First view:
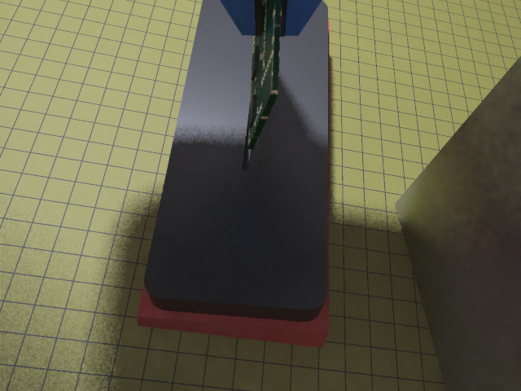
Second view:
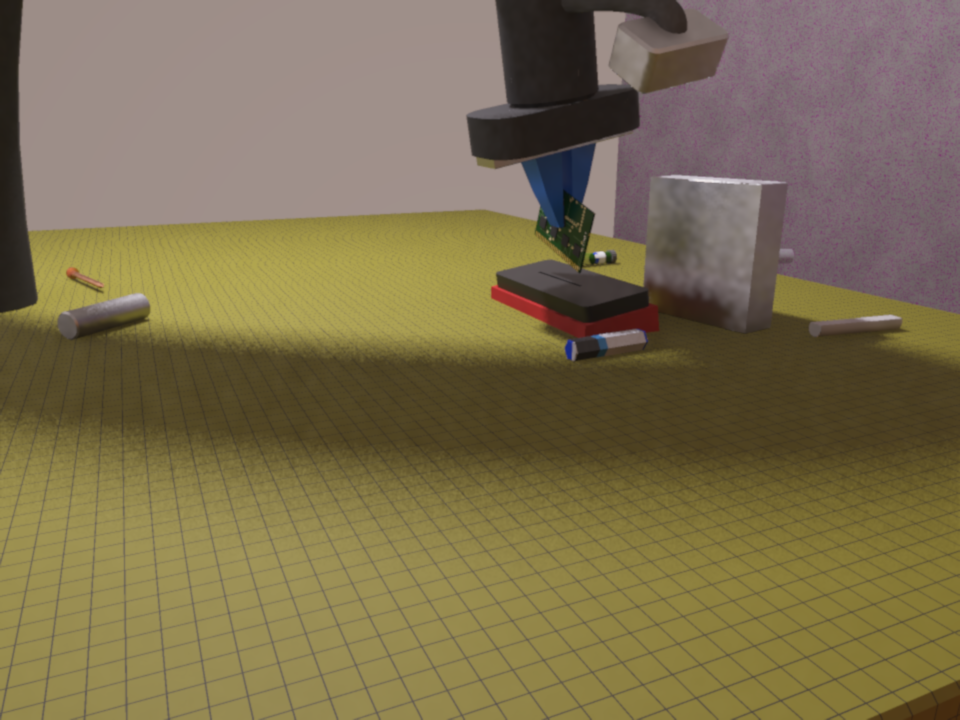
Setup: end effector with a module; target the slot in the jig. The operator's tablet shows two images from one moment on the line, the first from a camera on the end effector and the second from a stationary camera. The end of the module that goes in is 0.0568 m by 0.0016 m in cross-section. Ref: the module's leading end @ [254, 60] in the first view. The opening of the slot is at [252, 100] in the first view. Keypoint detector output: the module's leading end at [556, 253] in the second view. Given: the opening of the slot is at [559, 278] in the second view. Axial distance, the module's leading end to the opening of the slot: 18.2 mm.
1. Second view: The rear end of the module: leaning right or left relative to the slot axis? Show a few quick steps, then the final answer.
Leading end at [556, 253]
30 mm back along its center line: [565, 213]
If it were straight, that would be at [552, 209]
The difference has a component of 12.4 px right
At about 1.5 px/mm, that's 12.4 / 1.5 = 8.3 mm
Its rear end leans asin(8.3 / 30) = 16° that way, so its leading end points left
So: right

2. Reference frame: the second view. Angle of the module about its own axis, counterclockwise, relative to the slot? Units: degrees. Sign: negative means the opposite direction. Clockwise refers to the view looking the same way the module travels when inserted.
4

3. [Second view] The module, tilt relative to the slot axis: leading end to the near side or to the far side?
far side

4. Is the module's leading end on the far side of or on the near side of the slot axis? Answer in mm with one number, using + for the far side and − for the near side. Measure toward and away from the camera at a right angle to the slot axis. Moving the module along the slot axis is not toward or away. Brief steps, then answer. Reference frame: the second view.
The second view: leading end at [556, 253], slot at [559, 278]
The first view: leading end at [254, 60], slot at [252, 100]
Let g be the gap along the axis, d the offset away from the second view's camera, and s the offset to the right in the second view
s ≈ 0.0 mm
In the second view it looks 17.5 mm out along the axis: 0.97 g + 0.26 d = 17.5
In the first view it looks 0.0 mm across the axis (right is positive): 0.53 d + 0.85 s = 0.0
Solving: g = 18.0 mm, d = 0.0 mm
So: 0.0

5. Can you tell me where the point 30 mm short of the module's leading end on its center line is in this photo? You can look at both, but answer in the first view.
[269, 6]

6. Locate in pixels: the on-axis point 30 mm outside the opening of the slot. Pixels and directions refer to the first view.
[256, 29]

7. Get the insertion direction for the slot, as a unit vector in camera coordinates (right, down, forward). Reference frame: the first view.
[-0.06, 0.52, 0.85]

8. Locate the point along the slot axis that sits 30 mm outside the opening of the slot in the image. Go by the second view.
[555, 236]

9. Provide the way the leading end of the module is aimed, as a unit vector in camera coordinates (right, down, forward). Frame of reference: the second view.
[-0.13, 0.80, 0.59]

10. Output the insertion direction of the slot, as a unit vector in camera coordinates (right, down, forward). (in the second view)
[0.13, 0.93, 0.35]

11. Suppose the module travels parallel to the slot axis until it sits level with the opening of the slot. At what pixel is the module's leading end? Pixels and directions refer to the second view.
[559, 278]

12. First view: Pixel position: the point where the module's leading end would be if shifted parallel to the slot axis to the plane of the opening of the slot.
[252, 100]

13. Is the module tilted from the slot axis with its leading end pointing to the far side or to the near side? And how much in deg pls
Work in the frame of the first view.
far side, 21°

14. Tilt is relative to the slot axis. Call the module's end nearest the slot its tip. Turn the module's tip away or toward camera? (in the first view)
toward
